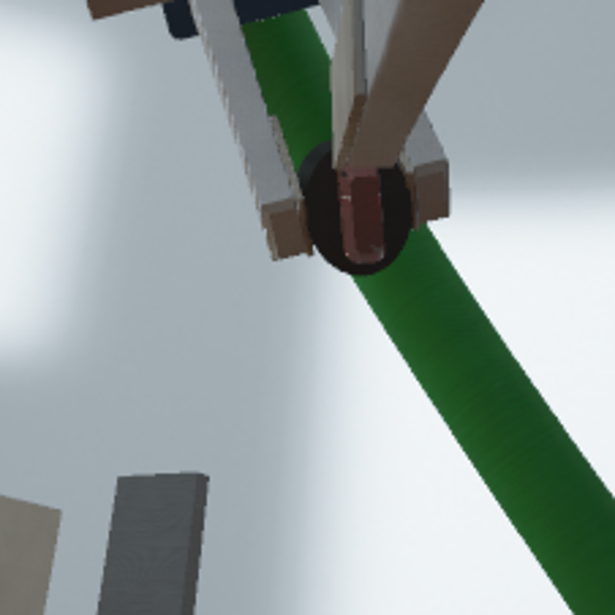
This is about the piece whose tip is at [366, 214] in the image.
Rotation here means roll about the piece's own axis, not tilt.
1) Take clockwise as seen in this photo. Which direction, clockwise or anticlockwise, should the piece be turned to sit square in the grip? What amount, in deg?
Anticlockwise, 9°
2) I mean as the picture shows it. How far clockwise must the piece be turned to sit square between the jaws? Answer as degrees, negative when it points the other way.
-9
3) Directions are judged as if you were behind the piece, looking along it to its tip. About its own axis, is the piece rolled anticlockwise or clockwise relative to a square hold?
Anticlockwise
